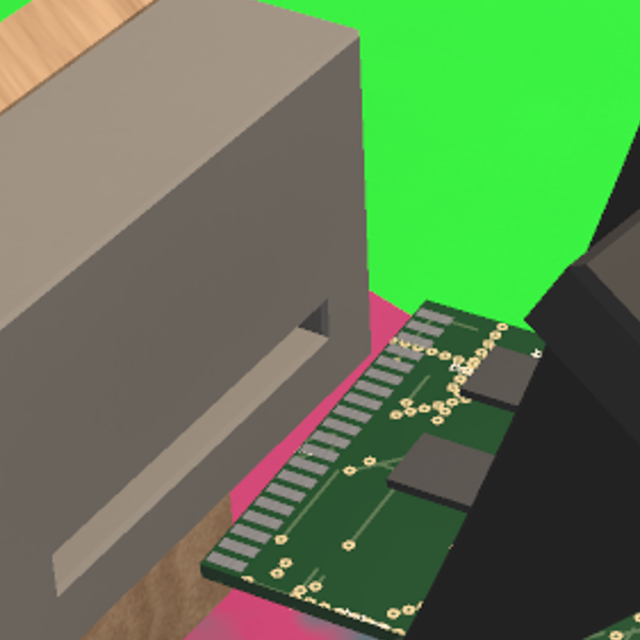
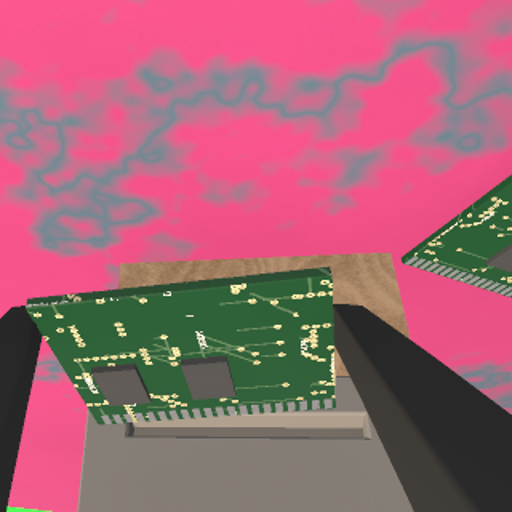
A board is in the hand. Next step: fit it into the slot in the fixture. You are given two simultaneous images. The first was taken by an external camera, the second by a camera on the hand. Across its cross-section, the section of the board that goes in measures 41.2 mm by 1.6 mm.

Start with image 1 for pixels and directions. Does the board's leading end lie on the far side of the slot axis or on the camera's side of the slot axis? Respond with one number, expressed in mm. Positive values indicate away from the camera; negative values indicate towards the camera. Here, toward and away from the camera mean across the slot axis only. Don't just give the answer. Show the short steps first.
Image 1: leading end at (318, 430), slot at (200, 439)
Image 2: leading end at (213, 412), slot at (243, 425)
Let g be the gap along the axis, d the offset away from image 1's camera, and s the offset downward in image 1
s ≈ -4.5 mm
In image 1 it looks 9.8 mm out along the axis: 0.88 g + 0.48 d = 9.8
In image 2 it looks -4.8 mm across the axis (right is positive): -0.64 d + 0.77 s = -4.8
Solving: g = 10.0 mm, d = 2.1 mm
Final answer: 2.1
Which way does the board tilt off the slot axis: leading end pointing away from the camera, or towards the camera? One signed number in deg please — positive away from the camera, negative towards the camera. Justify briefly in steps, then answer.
If it were straight, the board would be seen about 63° from end-on
It's seen about 65° from end-on
Its back end leans 65 - 63 = 2° away from the camera, so its leading end points towards the camera
Final answer: -2
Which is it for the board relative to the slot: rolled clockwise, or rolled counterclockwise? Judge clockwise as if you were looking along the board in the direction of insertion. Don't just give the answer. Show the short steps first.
Across its leading end, its midline runs from (200, 568) to (424, 306)
Matched to the slot, that would run from (198, 558) to (424, 316)
So it's rolled about 3° counterclockwise
Final answer: Counterclockwise
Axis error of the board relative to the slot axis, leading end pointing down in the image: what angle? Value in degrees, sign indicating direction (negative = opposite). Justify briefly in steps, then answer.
Leading end at (318, 430)
10 mm back along its center line: (413, 461)
If it were straight, that would be at (411, 463)
The difference has a component of 2.8 px up in the image
At about 11.04 px/mm, that's 2.8 / 11.04 = 0.3 mm
Its back end leans asin(0.3 / 10) = 2° that way, so its leading end points down in the image
Final answer: 2
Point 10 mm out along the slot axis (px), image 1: (290, 472)
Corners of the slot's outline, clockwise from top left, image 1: (56, 556), (325, 305), (326, 336), (60, 589)
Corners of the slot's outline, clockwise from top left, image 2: (128, 414), (364, 415), (368, 436), (127, 434)
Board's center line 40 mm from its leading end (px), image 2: (174, 293)
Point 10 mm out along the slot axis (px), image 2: (239, 402)
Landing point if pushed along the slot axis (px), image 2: (218, 434)
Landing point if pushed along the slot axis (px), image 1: (227, 398)
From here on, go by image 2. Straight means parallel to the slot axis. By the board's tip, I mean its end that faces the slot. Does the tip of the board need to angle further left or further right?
Further left
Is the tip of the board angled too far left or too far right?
Too far right
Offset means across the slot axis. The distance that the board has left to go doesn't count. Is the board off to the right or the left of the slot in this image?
The left
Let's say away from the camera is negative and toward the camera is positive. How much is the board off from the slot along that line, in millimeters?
+1.0 mm
